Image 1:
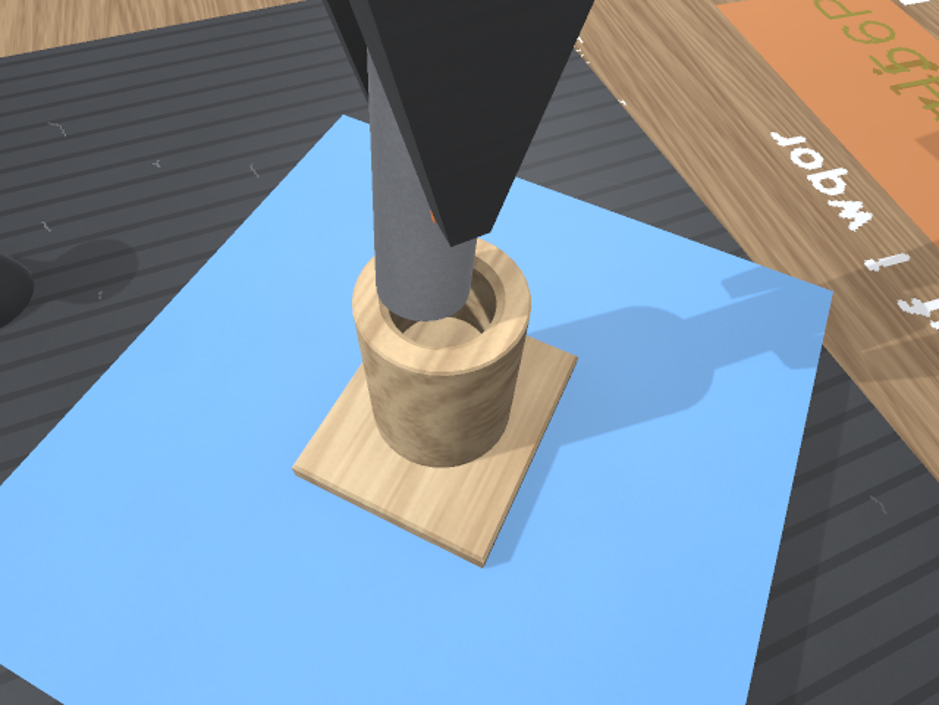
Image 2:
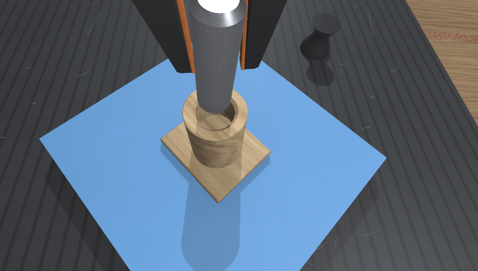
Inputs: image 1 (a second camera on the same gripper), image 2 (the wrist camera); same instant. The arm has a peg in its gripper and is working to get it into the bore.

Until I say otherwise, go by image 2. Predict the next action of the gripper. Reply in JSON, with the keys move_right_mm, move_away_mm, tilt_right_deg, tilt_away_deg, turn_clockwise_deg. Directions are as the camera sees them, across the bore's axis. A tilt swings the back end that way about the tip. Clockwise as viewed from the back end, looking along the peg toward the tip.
{"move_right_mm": 0.2, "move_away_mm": -3.2, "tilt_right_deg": -3, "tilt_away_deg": 5, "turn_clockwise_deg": 0}
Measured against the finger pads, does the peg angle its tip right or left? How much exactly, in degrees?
Left, 5°
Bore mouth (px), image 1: (442, 296)
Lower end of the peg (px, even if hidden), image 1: (422, 294)
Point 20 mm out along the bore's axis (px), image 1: (442, 200)
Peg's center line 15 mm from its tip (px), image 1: (426, 215)
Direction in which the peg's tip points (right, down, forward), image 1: [-0.09, 0.59, 0.80]
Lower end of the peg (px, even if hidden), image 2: (214, 100)
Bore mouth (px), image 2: (215, 110)
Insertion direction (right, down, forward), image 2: [-0.04, 0.44, 0.90]
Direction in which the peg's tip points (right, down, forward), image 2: [-0.10, 0.36, 0.93]
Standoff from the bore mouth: 3 mm
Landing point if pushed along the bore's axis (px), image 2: (214, 104)
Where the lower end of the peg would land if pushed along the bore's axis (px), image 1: (423, 304)
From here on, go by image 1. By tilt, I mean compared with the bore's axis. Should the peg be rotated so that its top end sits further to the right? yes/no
no
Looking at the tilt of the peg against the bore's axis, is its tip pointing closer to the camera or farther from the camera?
Closer
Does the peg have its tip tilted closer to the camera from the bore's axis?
Yes
